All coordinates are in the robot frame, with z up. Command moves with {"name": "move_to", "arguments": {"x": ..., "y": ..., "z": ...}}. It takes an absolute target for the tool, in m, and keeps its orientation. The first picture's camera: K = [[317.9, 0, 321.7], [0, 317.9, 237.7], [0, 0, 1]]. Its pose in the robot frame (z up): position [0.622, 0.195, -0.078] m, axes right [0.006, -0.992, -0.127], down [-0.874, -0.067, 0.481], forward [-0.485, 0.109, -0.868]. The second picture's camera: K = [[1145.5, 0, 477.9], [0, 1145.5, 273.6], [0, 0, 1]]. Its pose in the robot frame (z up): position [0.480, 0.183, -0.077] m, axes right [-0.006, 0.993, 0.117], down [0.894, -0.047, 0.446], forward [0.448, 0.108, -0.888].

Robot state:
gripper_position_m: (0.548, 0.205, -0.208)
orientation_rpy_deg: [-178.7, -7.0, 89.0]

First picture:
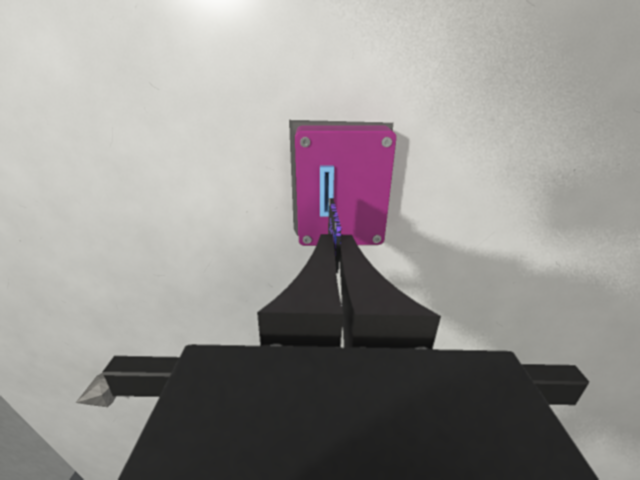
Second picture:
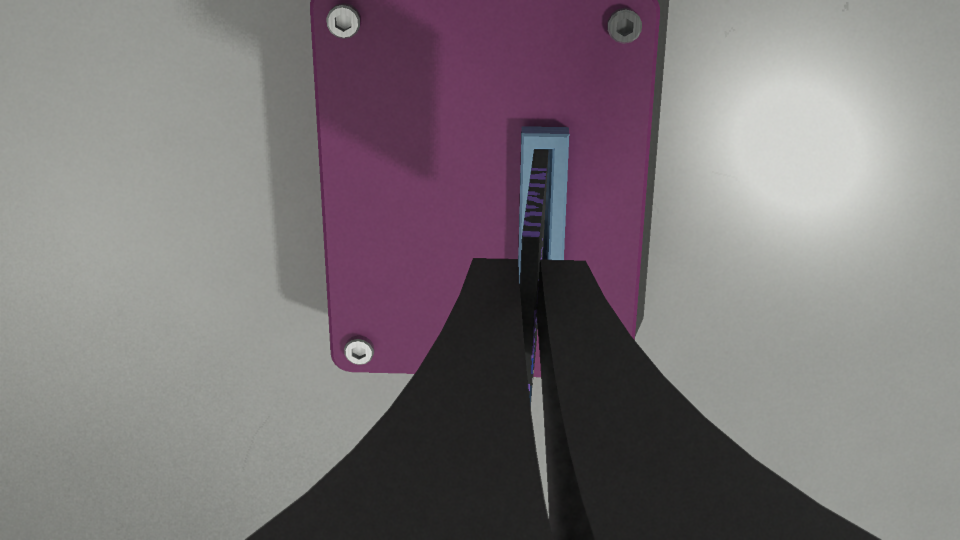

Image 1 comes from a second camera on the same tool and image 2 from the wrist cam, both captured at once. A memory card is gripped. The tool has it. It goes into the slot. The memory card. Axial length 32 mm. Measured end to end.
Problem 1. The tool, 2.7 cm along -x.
{"name": "move_to", "arguments": {"x": 0.521, "y": 0.205, "z": -0.208}}
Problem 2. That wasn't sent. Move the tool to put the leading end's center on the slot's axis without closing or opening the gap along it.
{"name": "move_to", "arguments": {"x": 0.555, "y": 0.206, "z": -0.208}}
